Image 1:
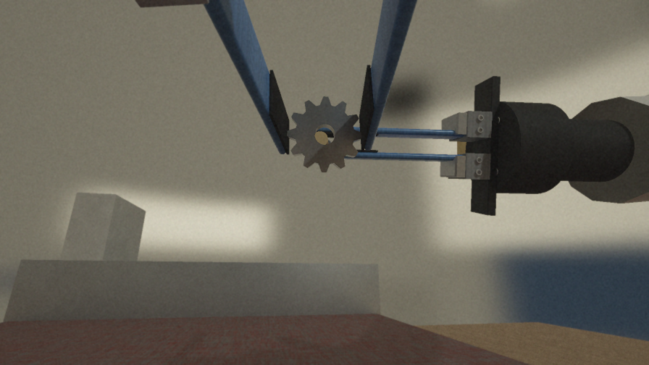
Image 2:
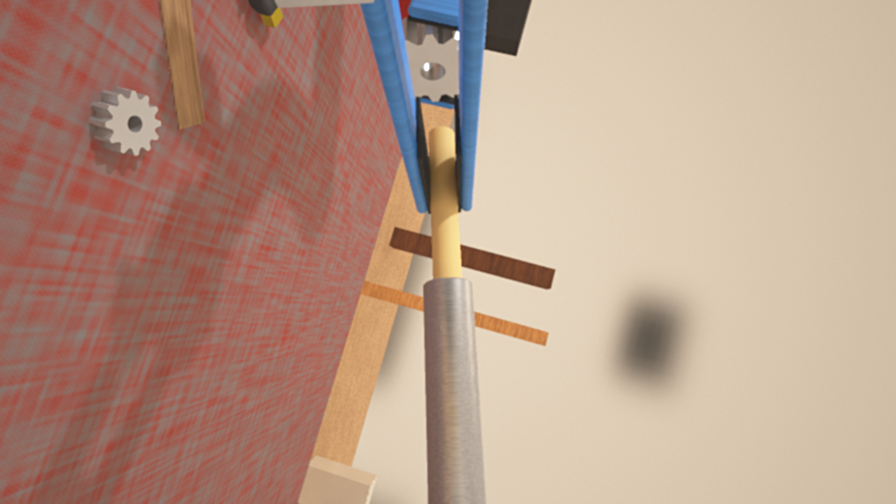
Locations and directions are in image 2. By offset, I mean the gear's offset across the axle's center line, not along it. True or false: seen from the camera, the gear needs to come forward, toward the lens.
False
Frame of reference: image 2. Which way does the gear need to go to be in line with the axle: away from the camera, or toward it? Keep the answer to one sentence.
It needs to go away from the camera.
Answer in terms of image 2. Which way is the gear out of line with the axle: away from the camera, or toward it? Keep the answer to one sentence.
It is out of line toward the camera.
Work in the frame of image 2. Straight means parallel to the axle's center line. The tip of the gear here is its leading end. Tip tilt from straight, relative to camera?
3° away from the camera.
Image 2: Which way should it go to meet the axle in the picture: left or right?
Right
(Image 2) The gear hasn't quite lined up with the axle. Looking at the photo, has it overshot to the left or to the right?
It has overshot to the left.
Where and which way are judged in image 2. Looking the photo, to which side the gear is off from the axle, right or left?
Left
